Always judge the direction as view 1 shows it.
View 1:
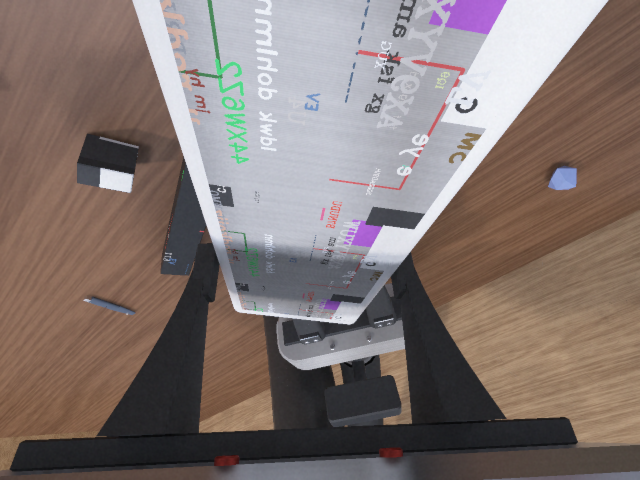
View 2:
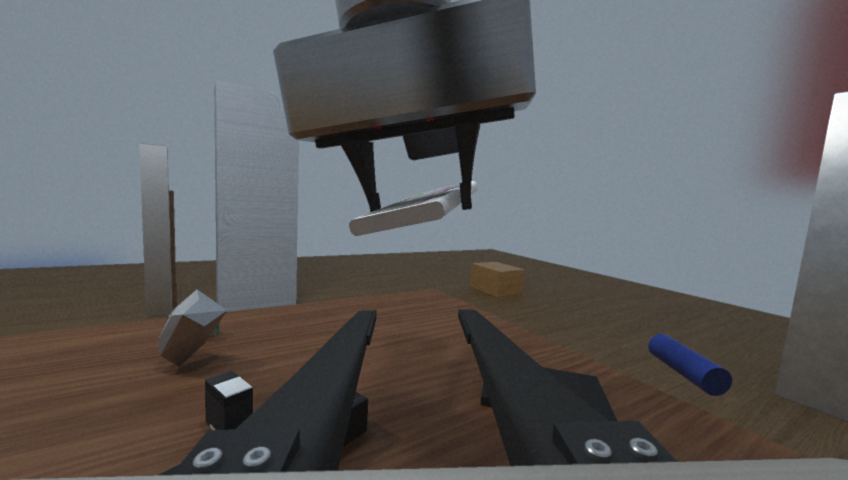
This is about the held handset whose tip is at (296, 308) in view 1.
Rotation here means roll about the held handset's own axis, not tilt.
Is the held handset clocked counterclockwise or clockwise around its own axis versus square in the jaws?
clockwise
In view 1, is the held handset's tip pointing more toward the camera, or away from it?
away
